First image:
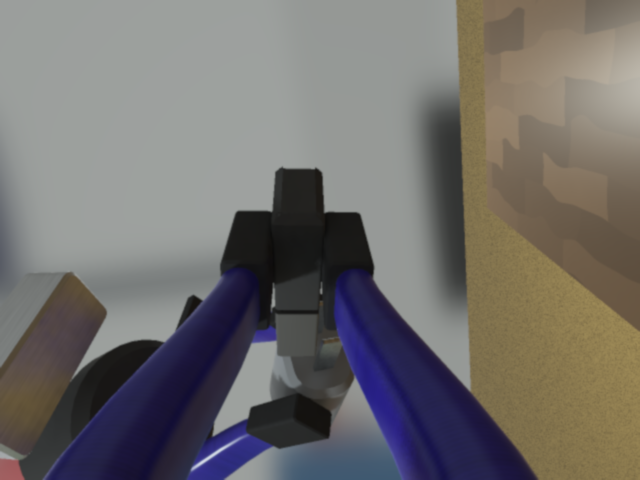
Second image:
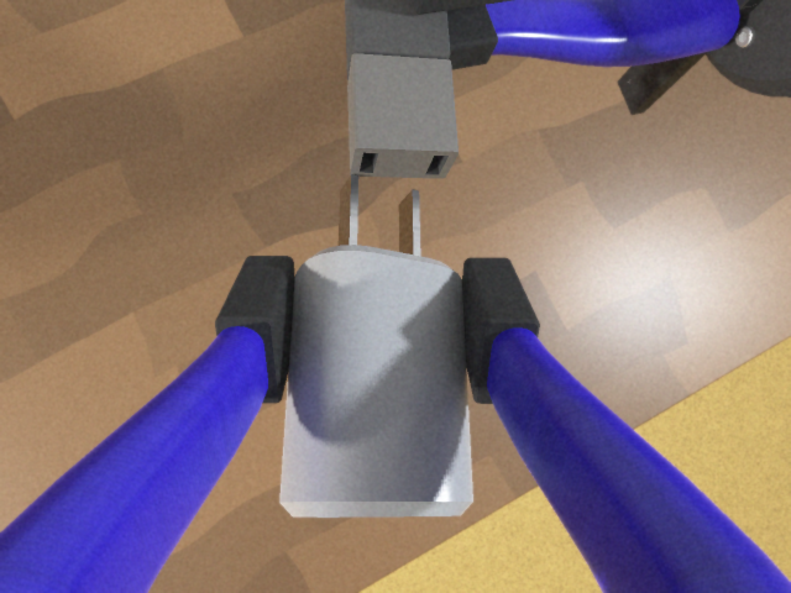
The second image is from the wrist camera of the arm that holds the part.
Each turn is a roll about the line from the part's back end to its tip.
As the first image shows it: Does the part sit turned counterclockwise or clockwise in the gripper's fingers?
counterclockwise
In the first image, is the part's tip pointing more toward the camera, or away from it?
toward
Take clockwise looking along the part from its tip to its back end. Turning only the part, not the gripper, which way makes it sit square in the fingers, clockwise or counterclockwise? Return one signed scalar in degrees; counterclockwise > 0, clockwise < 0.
-22.8
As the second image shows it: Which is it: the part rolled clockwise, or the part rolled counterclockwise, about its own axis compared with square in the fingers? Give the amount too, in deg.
clockwise, 22.8°
